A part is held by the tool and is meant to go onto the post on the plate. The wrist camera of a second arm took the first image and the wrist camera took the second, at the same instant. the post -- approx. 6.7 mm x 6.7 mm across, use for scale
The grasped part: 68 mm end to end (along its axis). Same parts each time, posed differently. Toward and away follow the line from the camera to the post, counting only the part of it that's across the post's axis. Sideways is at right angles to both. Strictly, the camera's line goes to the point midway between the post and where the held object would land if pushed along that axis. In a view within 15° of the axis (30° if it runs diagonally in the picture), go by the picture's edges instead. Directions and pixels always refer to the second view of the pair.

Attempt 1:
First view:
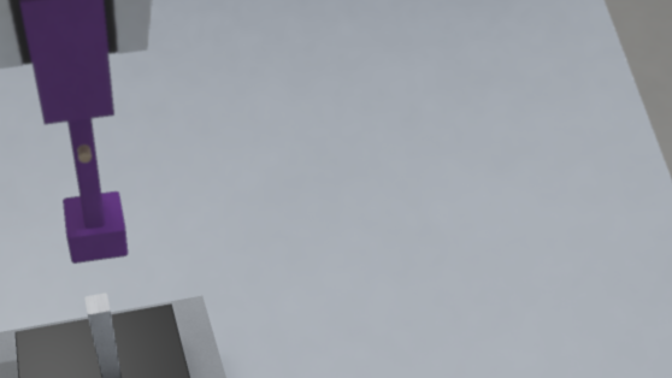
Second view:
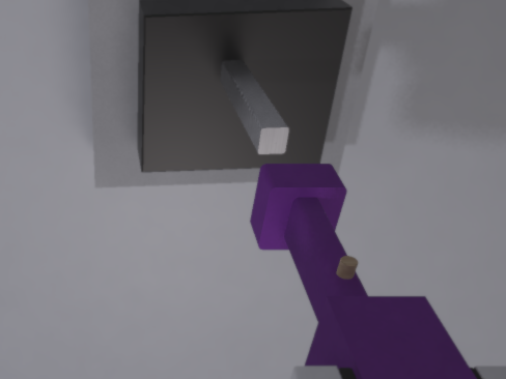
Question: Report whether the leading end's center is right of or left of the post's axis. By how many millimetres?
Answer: left, 2.6 mm

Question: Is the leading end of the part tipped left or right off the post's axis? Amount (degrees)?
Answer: right, 3°

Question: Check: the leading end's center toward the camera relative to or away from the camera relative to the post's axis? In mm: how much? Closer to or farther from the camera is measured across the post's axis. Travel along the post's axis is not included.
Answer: toward, 1.9 mm
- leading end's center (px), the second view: (289, 194)
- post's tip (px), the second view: (273, 141)
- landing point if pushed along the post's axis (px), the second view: (260, 141)
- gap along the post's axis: 26.8 mm

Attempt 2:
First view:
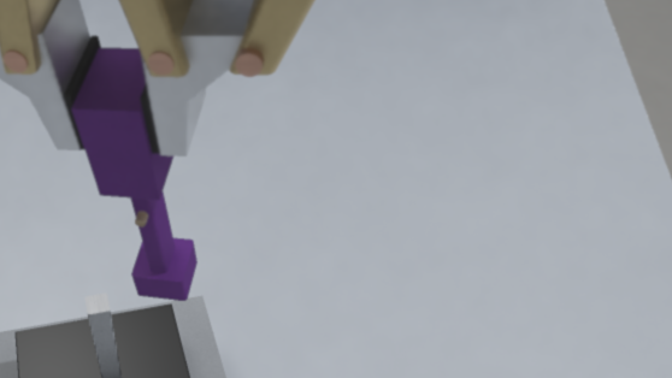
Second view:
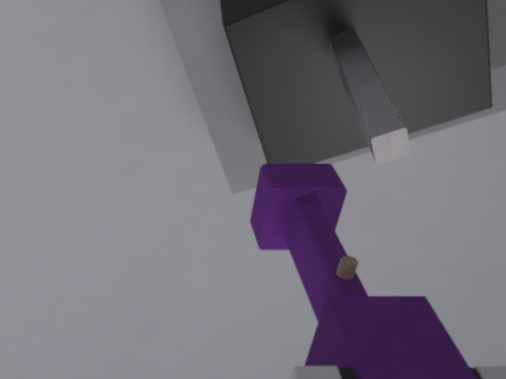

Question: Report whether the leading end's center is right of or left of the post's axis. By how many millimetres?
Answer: left, 20.8 mm

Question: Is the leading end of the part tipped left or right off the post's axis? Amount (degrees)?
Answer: left, 7°
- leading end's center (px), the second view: (289, 194)
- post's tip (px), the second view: (391, 146)
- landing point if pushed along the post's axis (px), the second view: (285, 176)
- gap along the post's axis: 6.9 mm

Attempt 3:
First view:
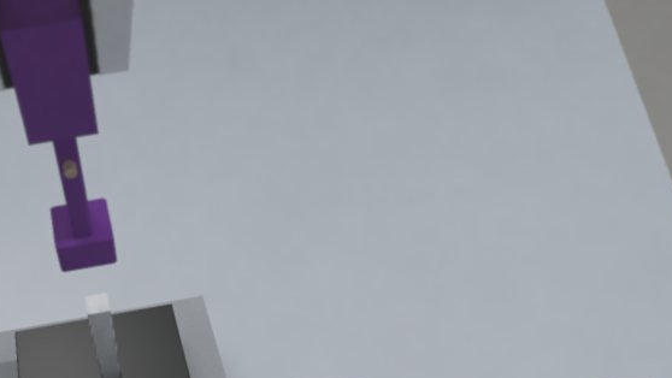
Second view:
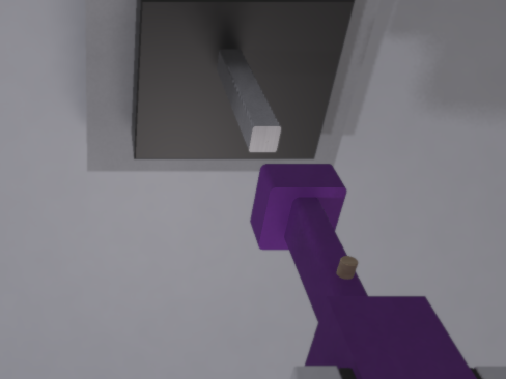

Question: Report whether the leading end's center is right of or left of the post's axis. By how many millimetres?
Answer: 0.0 mm

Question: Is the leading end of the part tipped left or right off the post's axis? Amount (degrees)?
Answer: 0°

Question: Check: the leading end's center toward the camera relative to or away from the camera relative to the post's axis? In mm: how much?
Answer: 0.0 mm
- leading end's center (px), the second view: (289, 194)
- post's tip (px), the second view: (264, 139)
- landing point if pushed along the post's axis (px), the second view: (264, 139)
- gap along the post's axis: 24.8 mm

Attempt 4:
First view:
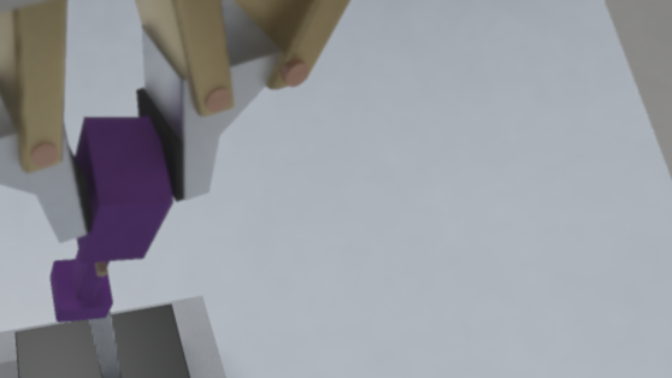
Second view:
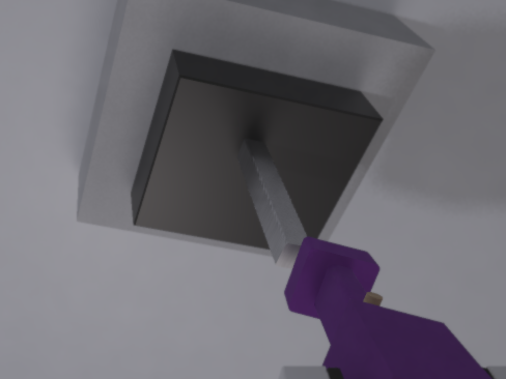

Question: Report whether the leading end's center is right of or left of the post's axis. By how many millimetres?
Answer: right, 4.8 mm
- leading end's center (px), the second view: (325, 274)
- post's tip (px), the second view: (294, 257)
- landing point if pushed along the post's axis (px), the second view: (316, 254)
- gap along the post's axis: 7.2 mm

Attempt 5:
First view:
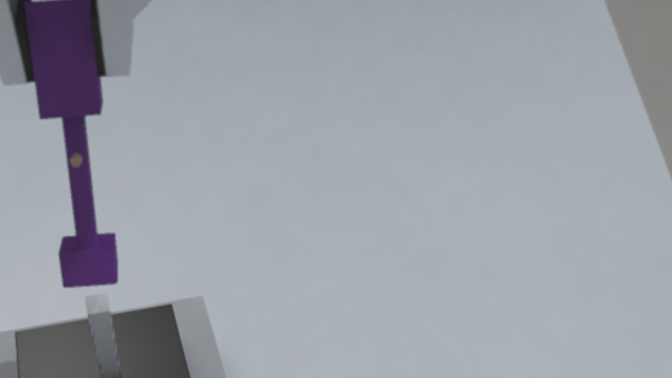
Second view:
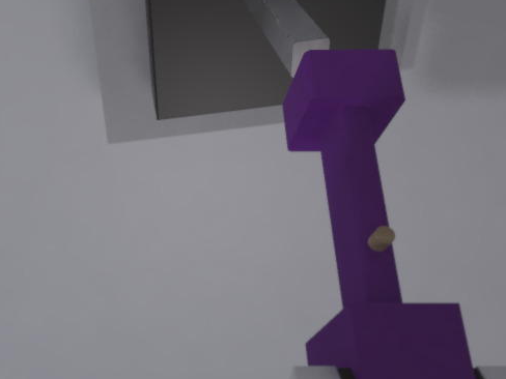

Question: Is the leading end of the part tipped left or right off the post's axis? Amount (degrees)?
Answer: 0°

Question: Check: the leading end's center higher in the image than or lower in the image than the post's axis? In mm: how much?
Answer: higher, 1.9 mm
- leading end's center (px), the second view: (335, 79)
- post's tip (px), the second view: (310, 58)
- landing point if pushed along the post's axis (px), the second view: (311, 48)
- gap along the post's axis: 15.2 mm
